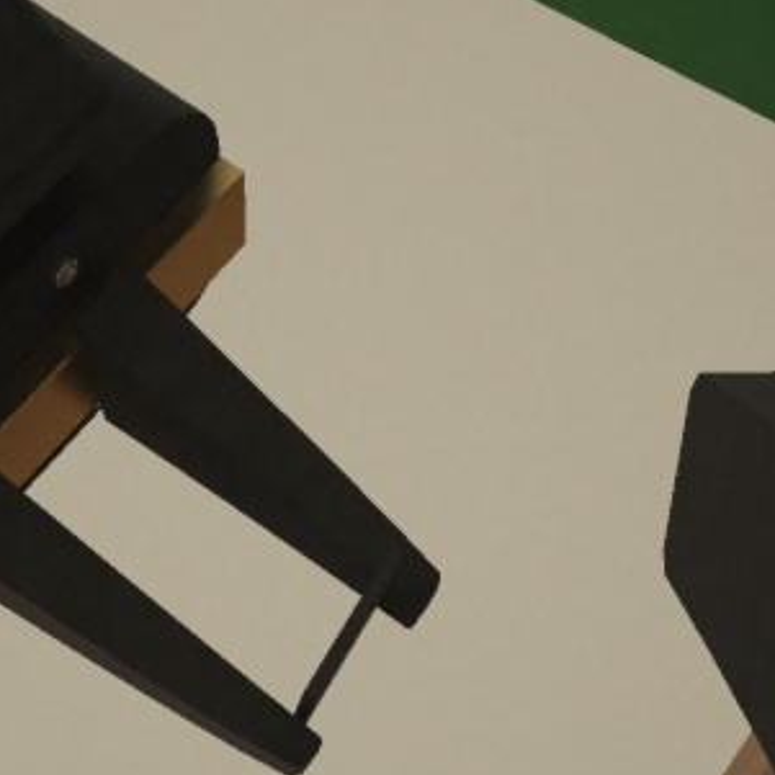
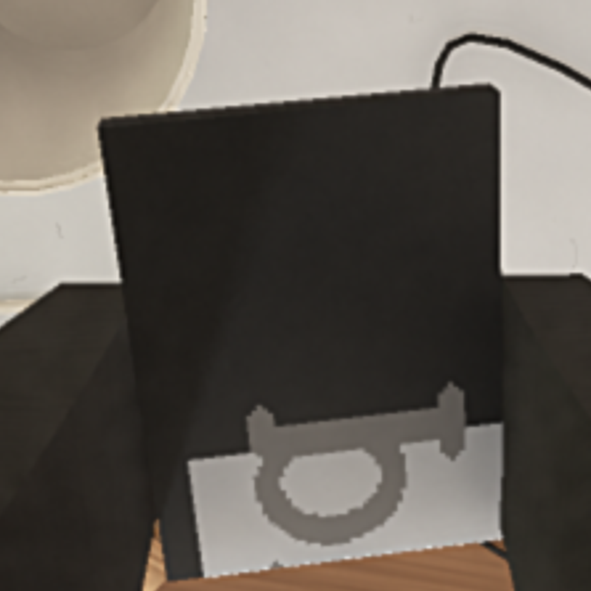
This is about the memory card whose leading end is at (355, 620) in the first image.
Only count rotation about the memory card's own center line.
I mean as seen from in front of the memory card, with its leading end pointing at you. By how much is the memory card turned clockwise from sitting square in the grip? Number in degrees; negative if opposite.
-6
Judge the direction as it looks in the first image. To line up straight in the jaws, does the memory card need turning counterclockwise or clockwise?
Clockwise
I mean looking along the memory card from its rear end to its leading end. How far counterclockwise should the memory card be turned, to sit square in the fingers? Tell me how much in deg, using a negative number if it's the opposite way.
6
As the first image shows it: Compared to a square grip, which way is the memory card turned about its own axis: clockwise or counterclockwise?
Counterclockwise
